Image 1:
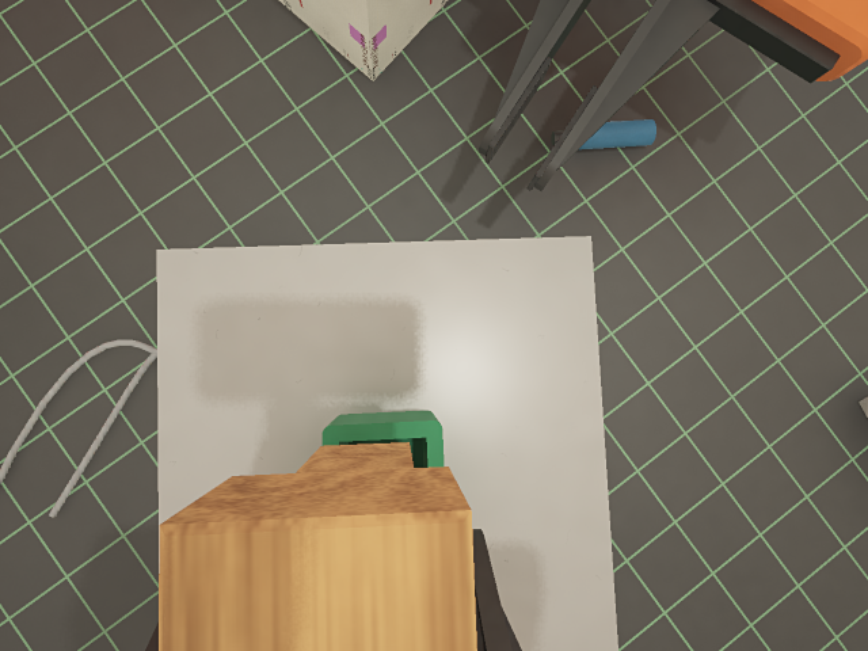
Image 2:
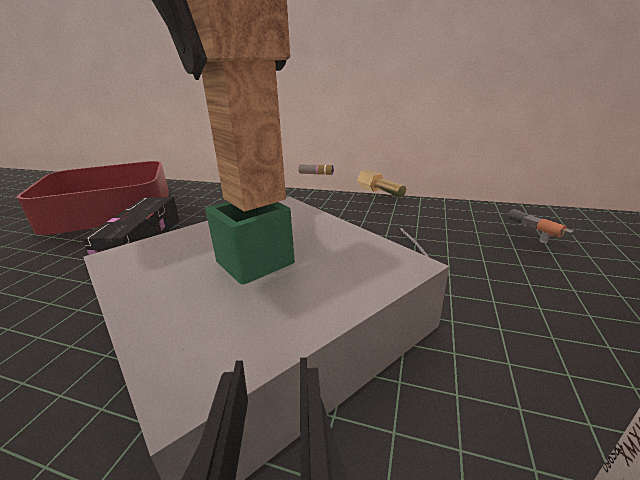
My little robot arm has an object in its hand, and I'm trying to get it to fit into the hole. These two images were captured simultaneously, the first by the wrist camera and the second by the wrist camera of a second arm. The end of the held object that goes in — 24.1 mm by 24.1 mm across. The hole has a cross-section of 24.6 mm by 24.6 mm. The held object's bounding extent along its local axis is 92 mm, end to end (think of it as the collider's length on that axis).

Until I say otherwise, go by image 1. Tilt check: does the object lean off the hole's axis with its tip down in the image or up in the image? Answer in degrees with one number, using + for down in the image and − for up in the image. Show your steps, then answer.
Tip at (366, 489)
50 mm back along its center line: (351, 551)
If it were straight, that would be at (351, 553)
The difference has a component of 2.9 px up in the image
At about 5.71 px/mm, that's 2.9 / 5.71 = 0.5 mm
Its rear end leans asin(0.5 / 50) = 1° that way, so its tip points down in the image
So: +1
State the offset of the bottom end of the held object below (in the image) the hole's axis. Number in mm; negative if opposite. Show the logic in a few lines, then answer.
Tip at (366, 489), hole at (384, 484)
Gap along the axis ≈ 4.0 mm
Pushed straight in, it lands at (367, 485)
Its miss has a component of 1.4 px down in the image
Scale that way ≈ 3.66 px/mm
Offset = 1.4 / 3.66 = 0.4 mm
So: +0.4
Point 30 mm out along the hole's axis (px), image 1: (381, 514)
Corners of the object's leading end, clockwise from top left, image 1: (320, 445), (409, 442), (412, 532), (322, 537)
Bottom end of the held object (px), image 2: (254, 198)
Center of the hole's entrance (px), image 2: (247, 208)
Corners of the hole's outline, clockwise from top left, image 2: (215, 208), (256, 196), (280, 208), (236, 222)
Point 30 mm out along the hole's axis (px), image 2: (239, 150)
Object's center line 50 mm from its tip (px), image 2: (241, 95)
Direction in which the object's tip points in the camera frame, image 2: [0.03, 0.88, 0.47]
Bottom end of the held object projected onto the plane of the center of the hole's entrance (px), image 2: (255, 205)
